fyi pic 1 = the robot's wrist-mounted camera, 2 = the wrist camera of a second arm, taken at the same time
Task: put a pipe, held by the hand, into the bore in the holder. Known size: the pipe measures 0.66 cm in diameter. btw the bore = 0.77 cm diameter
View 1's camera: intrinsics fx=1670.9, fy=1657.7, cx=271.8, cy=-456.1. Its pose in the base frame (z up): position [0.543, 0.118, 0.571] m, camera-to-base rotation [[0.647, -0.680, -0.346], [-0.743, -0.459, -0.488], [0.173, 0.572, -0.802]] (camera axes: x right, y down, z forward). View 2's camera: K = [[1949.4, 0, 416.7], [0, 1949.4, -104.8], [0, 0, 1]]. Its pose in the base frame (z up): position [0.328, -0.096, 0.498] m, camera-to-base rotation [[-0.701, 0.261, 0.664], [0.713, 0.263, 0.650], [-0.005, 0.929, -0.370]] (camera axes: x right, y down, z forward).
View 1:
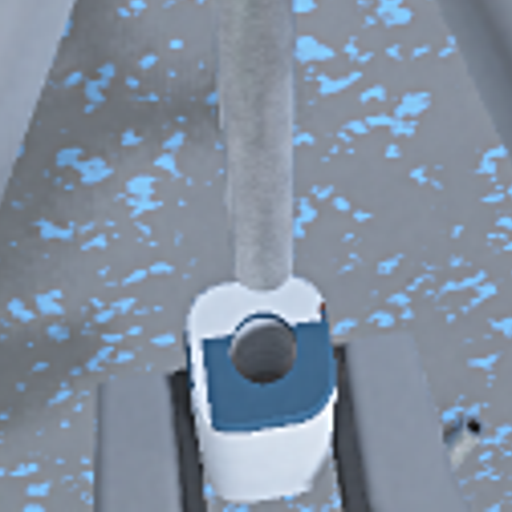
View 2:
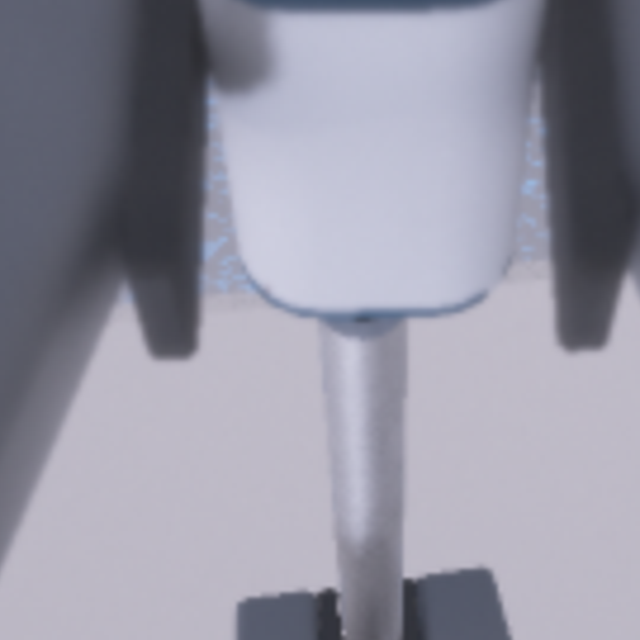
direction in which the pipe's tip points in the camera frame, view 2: [0.01, -0.56, -0.83]
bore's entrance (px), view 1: [263, 347]
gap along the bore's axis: 21.4 mm
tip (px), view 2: [362, 296]

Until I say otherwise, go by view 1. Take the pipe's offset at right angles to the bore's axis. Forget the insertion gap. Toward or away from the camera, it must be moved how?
Toward the camera

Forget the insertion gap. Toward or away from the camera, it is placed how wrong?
Too far away from the camera
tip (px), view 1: [262, 260]
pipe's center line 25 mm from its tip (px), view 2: [365, 417]
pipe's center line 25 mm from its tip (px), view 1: [258, 170]
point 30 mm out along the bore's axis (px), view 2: [371, 374]

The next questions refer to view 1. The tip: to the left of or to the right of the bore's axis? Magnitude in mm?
right, 0.3 mm
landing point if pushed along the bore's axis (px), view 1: [265, 323]
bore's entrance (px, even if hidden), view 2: [367, 197]
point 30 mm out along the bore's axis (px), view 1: [259, 258]
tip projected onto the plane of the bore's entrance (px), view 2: [358, 159]
